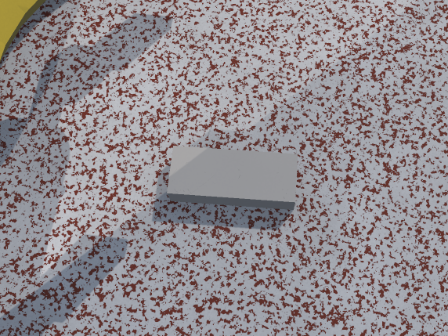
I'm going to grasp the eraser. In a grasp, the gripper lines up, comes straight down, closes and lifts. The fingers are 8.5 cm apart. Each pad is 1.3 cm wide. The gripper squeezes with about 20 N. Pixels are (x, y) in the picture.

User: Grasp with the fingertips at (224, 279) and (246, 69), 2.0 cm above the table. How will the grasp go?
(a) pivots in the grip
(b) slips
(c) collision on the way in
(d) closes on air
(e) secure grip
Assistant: d
